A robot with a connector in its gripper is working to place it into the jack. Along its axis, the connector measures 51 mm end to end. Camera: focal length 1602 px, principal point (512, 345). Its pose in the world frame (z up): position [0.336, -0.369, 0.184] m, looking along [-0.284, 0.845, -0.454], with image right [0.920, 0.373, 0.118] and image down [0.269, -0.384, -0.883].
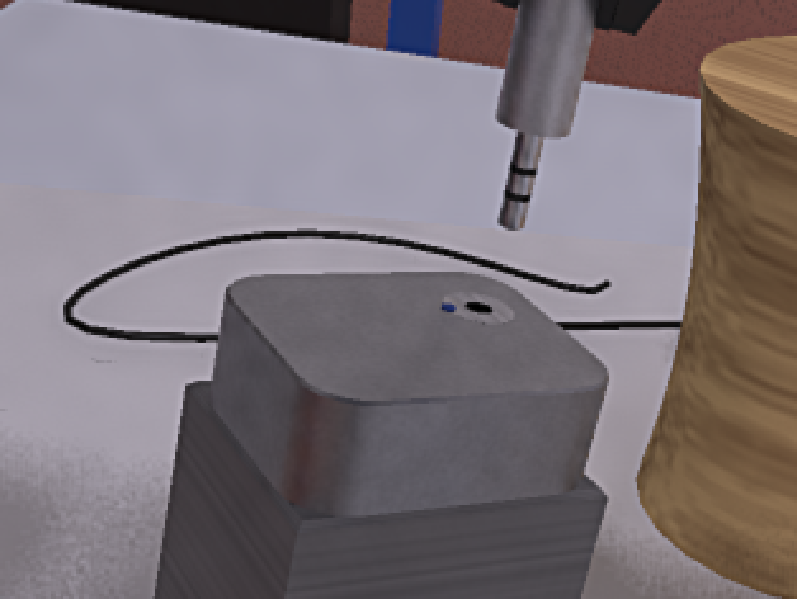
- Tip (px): (510, 227)
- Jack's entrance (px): (478, 308)
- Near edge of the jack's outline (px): (477, 313)
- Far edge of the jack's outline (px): (480, 302)
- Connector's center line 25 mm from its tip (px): (551, 39)
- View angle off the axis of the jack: 68°
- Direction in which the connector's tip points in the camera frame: [-0.20, 0.89, 0.40]
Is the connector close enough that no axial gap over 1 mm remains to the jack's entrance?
No
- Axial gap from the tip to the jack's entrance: 12 mm
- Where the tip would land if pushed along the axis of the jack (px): (491, 311)
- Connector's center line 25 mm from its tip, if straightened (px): (553, 39)
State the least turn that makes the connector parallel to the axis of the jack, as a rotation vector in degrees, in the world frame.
[0, 0, 0]
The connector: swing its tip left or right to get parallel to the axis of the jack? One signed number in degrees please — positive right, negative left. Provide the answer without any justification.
-1
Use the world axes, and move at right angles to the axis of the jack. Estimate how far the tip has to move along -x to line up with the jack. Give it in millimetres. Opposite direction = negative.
2
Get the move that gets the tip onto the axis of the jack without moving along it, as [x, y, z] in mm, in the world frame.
[-1.7, -0.2, 0.1]
